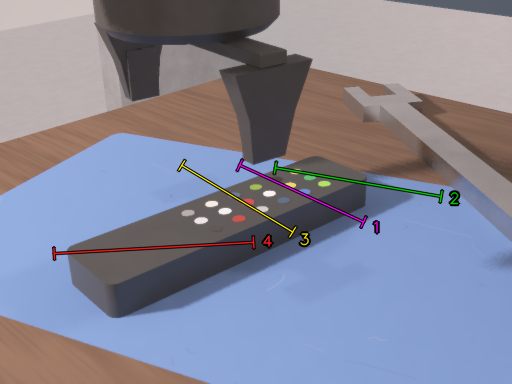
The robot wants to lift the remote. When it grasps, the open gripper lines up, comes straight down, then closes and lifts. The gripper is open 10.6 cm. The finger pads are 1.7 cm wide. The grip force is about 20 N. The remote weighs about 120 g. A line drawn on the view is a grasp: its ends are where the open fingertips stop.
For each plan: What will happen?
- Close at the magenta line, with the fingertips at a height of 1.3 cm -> It's held firmly, and lifts cleanly.
